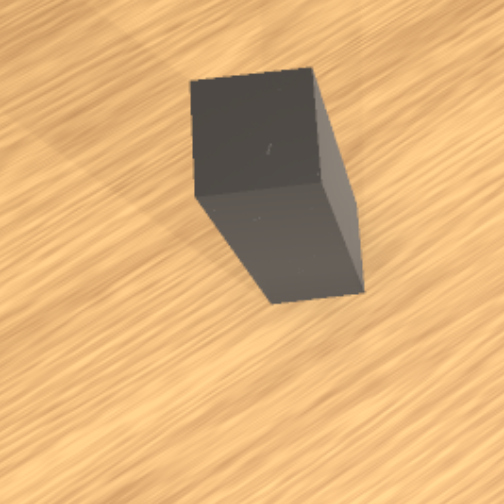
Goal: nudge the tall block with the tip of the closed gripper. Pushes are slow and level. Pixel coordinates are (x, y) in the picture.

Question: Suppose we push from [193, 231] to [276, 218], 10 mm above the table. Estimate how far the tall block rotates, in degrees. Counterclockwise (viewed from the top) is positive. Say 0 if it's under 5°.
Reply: -21
